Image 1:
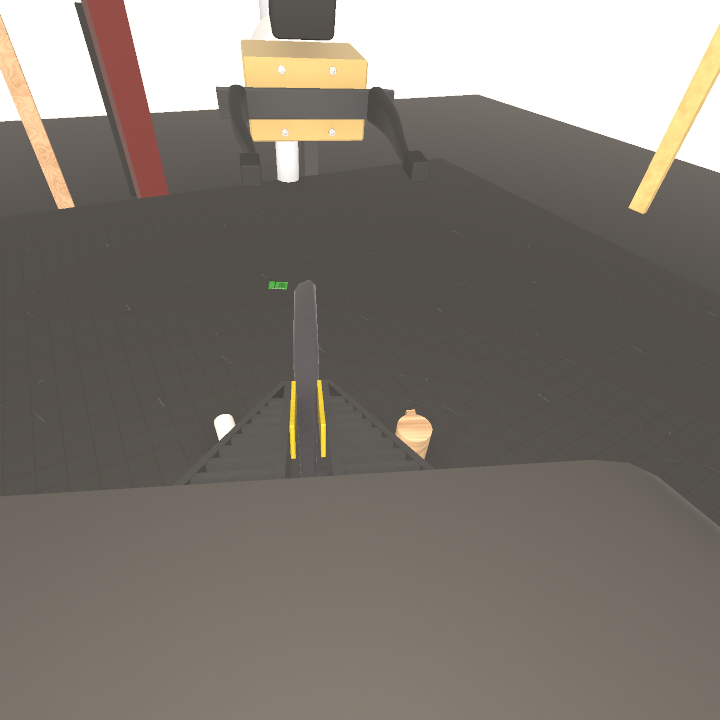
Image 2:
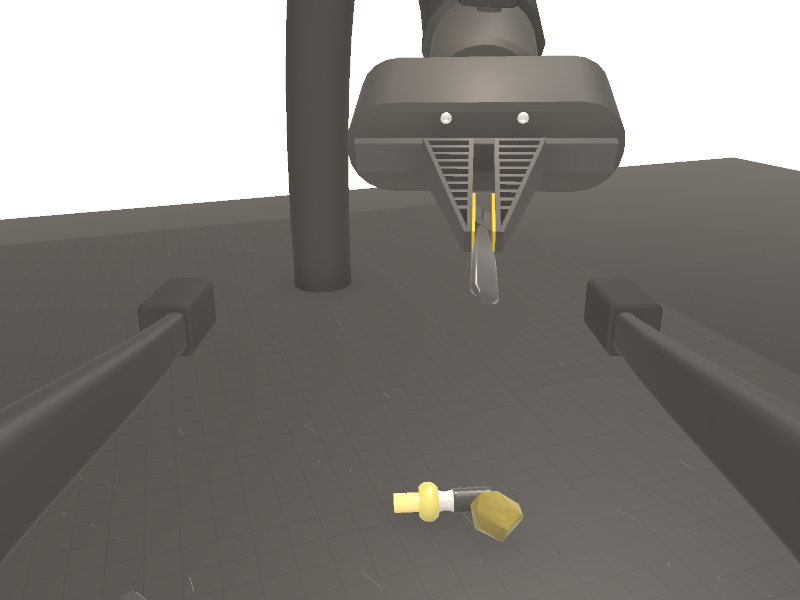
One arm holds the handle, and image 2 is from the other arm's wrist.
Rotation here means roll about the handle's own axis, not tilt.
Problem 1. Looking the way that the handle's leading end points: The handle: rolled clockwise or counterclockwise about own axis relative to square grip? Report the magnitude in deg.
counterclockwise, 29 degrees
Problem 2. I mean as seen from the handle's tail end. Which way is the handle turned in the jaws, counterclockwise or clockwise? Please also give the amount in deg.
counterclockwise, 29 degrees
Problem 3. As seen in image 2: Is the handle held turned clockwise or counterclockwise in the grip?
clockwise
